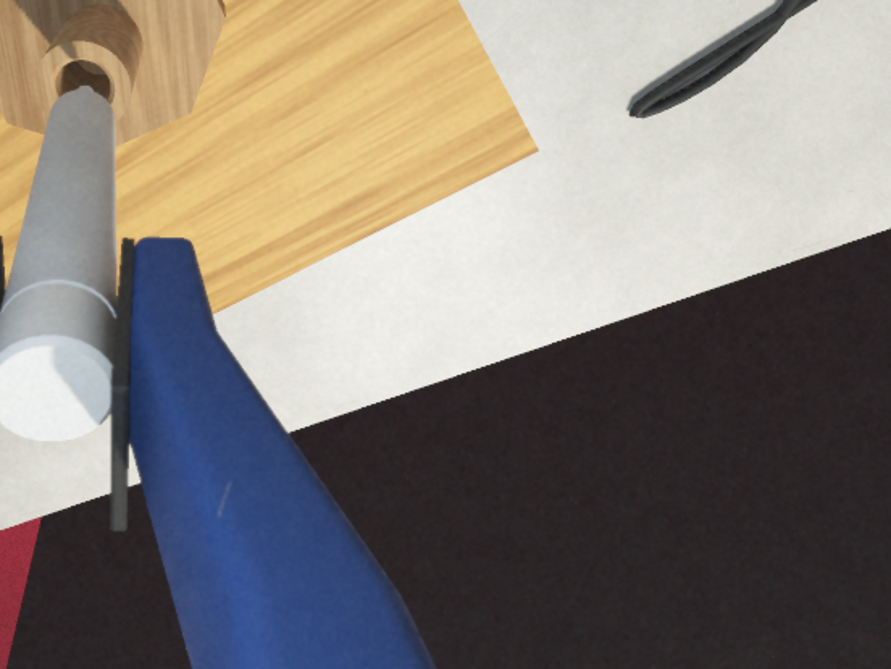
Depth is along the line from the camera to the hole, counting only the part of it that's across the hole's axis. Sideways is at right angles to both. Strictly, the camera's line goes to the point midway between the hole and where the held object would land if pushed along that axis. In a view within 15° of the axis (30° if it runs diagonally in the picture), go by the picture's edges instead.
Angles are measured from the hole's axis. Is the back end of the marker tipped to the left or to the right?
right
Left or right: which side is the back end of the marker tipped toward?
Right
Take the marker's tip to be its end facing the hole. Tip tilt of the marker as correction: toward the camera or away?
As correction, the tip should be tilted 7° toward the camera.
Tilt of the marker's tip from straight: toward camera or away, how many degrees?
Away, 7°
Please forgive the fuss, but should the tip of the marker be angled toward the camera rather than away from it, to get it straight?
Yes
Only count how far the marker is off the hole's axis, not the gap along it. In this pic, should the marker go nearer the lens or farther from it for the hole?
Farther
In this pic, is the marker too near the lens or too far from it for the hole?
Too near
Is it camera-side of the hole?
Yes.
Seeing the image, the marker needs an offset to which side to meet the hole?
The left
